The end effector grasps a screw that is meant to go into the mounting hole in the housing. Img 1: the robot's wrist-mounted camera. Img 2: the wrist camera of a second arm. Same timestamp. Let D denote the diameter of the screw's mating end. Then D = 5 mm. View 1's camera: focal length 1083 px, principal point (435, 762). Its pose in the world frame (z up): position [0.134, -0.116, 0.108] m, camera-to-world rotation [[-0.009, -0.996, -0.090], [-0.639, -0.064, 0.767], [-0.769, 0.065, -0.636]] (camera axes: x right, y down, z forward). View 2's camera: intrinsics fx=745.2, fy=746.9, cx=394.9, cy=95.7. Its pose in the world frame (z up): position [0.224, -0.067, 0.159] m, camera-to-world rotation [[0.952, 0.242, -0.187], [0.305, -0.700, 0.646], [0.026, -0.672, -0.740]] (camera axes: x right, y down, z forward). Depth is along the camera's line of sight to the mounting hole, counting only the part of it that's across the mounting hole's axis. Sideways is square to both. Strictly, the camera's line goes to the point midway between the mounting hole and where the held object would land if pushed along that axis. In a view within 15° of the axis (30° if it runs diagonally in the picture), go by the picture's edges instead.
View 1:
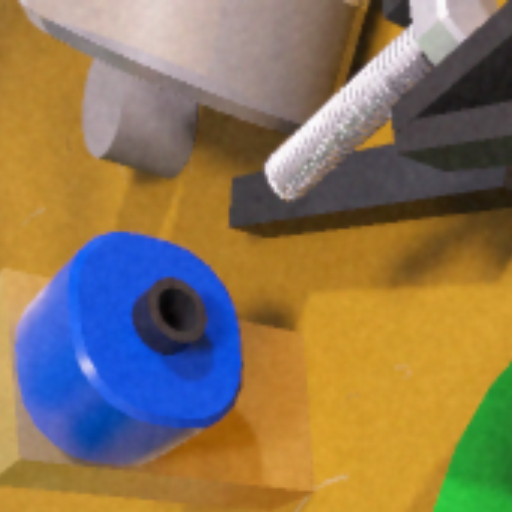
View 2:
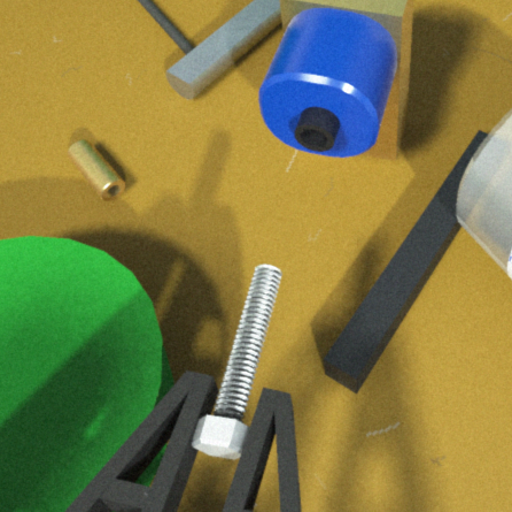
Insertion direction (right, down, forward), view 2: [0.20, -0.72, 0.66]
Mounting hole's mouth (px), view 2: (314, 138)
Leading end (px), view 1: (284, 178)
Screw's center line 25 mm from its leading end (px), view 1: (436, 41)
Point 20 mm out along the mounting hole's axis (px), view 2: (285, 218)
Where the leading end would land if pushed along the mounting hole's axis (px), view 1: (152, 294)

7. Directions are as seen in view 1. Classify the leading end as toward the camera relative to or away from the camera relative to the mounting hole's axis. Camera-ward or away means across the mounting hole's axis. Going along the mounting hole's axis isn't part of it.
Toward
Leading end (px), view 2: (269, 270)
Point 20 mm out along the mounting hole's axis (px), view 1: (253, 248)
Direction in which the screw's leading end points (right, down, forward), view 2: [0.15, -0.76, 0.64]

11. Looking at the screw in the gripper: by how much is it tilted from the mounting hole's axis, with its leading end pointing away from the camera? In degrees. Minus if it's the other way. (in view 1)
-4

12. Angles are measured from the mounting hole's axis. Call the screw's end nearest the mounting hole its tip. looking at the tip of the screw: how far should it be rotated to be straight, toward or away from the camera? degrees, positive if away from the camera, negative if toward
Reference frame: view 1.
+4°
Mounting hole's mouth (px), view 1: (178, 310)
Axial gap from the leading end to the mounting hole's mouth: 33.1 mm

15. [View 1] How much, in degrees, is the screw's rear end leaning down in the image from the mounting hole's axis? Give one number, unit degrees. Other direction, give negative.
-1

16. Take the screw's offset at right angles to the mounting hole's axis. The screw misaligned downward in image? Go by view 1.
No

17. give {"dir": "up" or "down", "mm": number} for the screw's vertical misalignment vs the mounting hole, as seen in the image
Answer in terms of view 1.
{"dir": "up", "mm": 3.5}
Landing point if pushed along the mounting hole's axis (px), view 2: (319, 128)
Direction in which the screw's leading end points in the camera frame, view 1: [-0.66, 0.10, 0.74]
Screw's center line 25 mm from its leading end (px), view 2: (227, 418)

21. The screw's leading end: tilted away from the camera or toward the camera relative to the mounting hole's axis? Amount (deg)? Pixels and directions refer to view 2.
Toward, 2°
